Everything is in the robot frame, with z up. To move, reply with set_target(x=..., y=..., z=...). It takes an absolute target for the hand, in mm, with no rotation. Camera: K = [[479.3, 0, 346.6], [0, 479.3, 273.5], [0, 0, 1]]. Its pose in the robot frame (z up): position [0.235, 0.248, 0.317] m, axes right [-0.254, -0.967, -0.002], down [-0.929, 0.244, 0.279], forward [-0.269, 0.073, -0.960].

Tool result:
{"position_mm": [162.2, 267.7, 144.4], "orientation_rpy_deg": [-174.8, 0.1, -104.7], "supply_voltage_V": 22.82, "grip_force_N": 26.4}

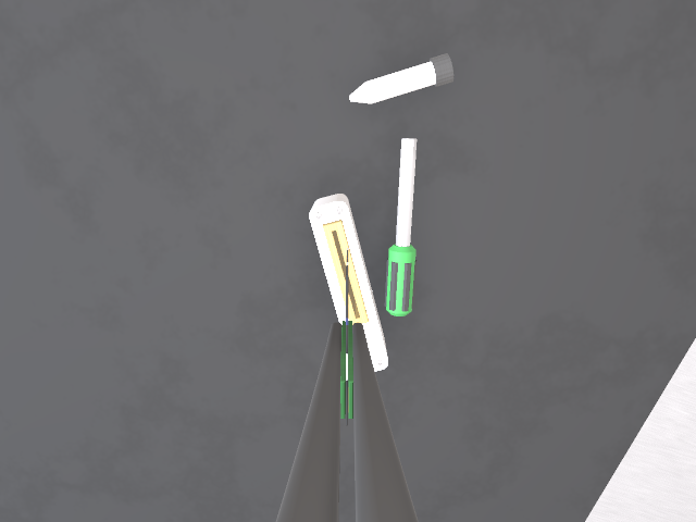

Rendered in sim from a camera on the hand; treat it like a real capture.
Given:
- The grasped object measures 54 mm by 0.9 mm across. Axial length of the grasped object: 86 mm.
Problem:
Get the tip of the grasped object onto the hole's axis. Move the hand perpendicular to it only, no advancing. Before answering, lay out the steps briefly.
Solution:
Now at [162.2, 267.7, 144.4]
Move by [2.3, 0.3, 0.0]
x: 162.2 + 2.3 = 164.5
y: 267.7 + 0.3 = 268.0
z: 144.4 + 0.0 = 144.4
Final answer: set_target(x=164.5, y=268.0, z=144.4)

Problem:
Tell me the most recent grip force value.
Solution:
26.4 N
